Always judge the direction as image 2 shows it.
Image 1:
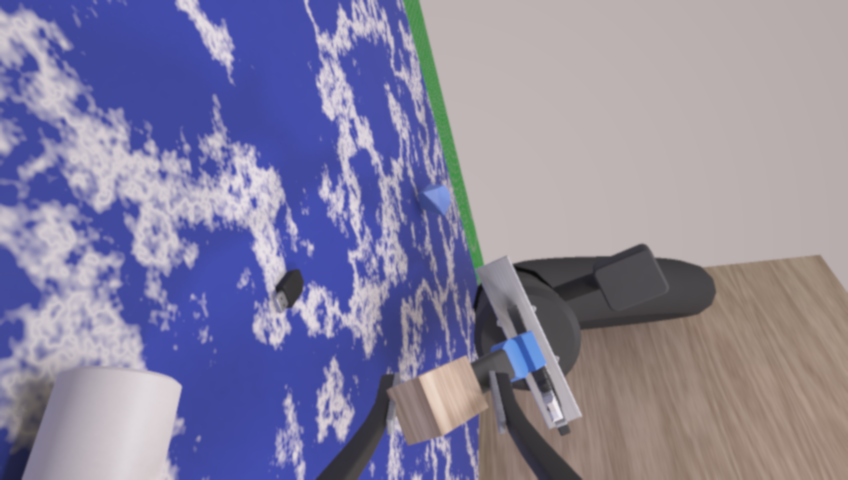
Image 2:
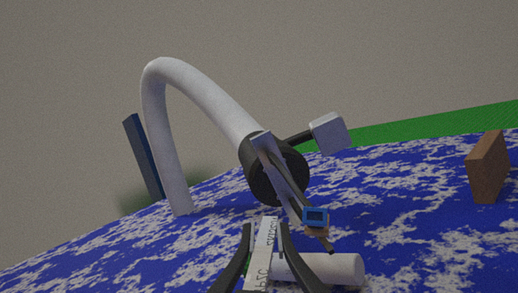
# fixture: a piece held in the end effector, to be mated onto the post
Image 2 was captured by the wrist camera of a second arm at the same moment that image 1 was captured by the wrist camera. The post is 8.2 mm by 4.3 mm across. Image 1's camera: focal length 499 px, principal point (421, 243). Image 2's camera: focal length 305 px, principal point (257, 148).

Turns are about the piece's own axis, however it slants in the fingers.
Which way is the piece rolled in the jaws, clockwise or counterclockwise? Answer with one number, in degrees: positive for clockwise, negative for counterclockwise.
+28
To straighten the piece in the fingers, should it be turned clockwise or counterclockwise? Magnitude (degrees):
28 degrees counterclockwise
